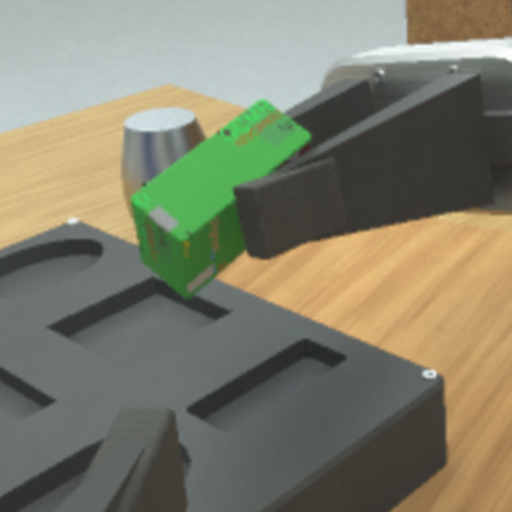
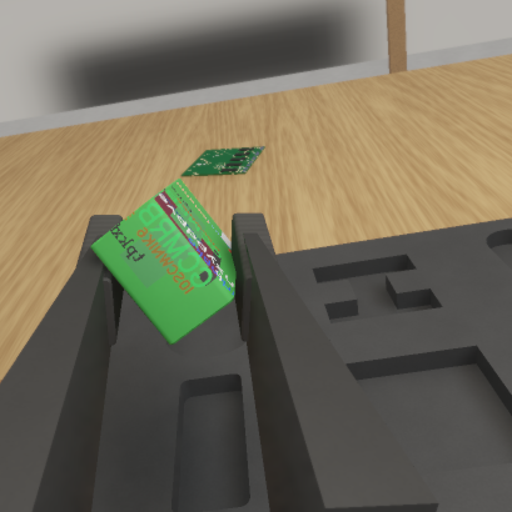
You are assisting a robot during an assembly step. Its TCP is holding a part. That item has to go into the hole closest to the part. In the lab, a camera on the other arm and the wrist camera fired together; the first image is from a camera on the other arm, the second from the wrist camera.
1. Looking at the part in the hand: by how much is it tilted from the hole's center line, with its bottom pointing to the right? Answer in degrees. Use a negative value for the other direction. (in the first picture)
-5
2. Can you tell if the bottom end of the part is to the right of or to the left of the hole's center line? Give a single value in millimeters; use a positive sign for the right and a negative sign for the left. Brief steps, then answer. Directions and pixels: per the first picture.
Bottom at [225, 228], hole at [269, 382]
Gap along the axis ≈ 53.4 mm
Pushed straight in, it lands at [251, 372]
Its miss has a component of 15.6 px to the left
Scale that way ≈ 3.01 px/mm
Offset = 15.6 / 3.01 = 5.2 mm
Answer: -5.2
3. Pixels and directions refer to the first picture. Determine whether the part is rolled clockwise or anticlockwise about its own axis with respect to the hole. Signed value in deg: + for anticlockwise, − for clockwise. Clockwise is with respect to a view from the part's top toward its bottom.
3
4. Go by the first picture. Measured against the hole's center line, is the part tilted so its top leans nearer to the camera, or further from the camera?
Nearer
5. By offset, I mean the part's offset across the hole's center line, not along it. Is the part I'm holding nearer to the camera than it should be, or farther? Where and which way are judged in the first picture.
It's farther than it should be.
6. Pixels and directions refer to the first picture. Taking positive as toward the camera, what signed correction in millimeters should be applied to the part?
+7.6 mm
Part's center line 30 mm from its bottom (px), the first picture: [224, 167]
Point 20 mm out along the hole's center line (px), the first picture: [260, 331]
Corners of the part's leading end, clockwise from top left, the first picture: [140, 260], [260, 164], [305, 199], [187, 299]
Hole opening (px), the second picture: [210, 434]
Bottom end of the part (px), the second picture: [209, 291]
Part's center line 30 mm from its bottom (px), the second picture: [143, 209]
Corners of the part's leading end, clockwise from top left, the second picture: [192, 286], [237, 252], [233, 300], [171, 346]
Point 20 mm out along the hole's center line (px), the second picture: [199, 386]
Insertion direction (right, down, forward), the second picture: [0.17, 0.90, 0.40]
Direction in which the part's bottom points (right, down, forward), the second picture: [0.62, 0.78, 0.08]
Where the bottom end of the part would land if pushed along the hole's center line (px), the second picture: [238, 431]
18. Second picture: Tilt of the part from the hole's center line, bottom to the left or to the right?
Right
